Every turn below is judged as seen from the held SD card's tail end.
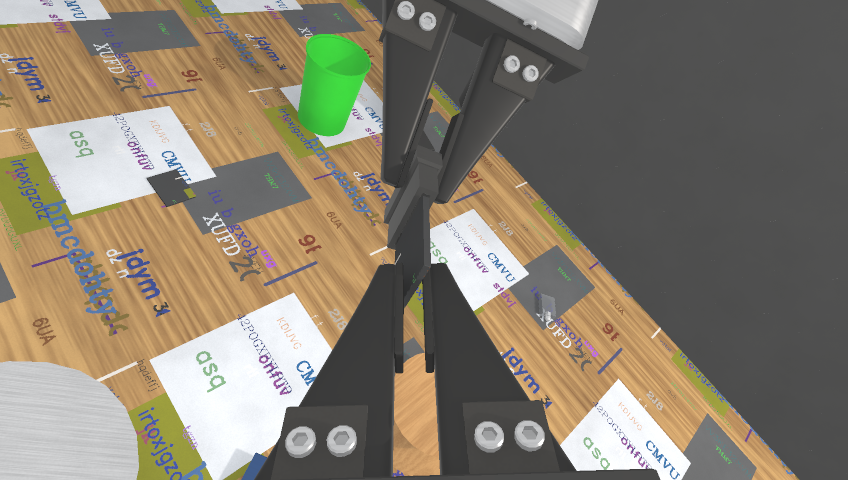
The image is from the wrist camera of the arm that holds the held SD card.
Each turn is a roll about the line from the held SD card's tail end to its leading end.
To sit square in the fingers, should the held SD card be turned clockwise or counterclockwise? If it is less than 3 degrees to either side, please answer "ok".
counterclockwise
